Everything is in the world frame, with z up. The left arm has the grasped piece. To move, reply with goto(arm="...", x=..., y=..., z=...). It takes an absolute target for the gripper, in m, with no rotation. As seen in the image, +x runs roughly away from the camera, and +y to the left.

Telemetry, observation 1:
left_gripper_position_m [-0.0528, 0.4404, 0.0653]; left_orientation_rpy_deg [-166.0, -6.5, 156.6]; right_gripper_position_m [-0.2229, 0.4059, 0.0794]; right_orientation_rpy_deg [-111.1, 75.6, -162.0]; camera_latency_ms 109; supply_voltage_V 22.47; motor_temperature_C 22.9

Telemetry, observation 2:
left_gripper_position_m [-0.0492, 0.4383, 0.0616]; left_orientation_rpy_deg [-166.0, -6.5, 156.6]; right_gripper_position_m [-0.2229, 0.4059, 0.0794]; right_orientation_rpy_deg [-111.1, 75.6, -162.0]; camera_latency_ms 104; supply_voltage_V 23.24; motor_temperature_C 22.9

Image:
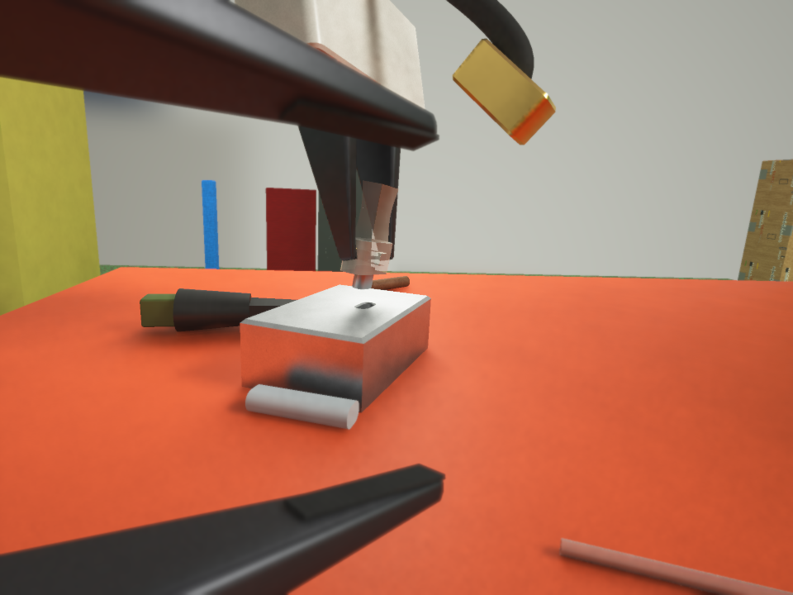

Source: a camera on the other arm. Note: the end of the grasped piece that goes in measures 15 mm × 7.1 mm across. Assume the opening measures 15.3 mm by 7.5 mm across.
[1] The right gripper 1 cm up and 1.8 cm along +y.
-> goto(arm="right", x=-0.2229, y=0.4239, z=0.0894)
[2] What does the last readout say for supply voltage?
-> 23.24 V
